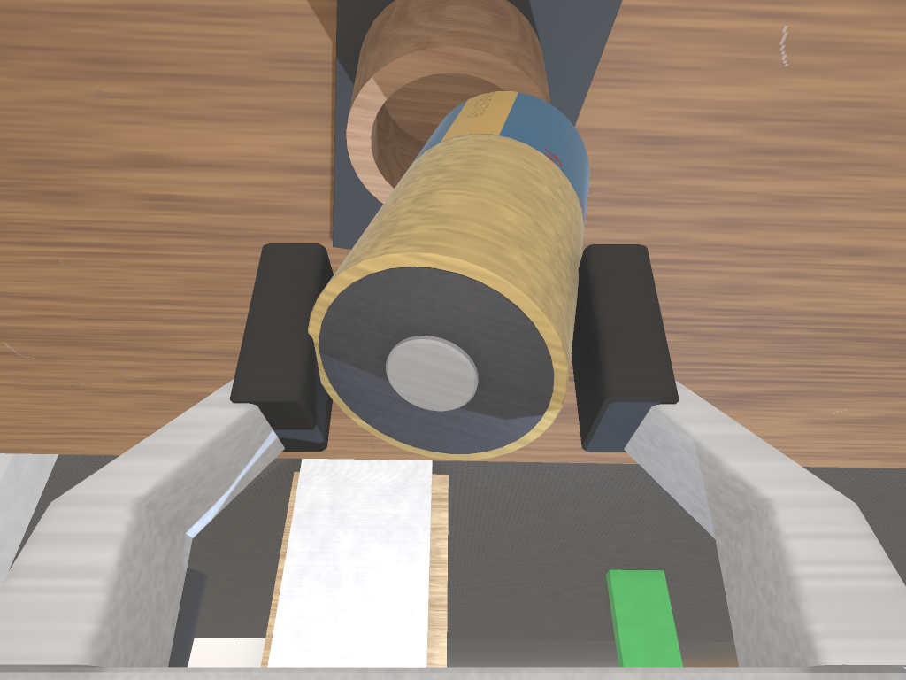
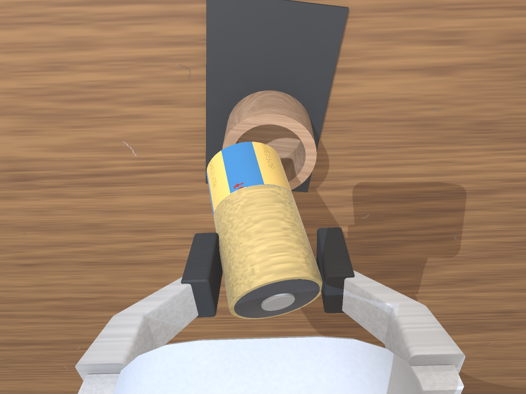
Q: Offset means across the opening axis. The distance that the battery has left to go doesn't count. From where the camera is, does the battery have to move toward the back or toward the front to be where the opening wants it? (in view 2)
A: front
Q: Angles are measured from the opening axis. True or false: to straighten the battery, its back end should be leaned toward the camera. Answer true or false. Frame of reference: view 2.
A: true
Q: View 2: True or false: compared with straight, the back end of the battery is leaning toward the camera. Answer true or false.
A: false
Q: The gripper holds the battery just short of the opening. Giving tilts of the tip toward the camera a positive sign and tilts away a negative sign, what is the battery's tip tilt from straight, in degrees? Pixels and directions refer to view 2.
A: +14°
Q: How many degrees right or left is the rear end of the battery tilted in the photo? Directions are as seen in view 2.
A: 14° right.
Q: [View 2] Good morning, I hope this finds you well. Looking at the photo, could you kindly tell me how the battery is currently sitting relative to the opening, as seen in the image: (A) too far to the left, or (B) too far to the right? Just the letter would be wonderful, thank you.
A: A
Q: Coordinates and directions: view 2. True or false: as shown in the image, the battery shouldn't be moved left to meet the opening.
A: True
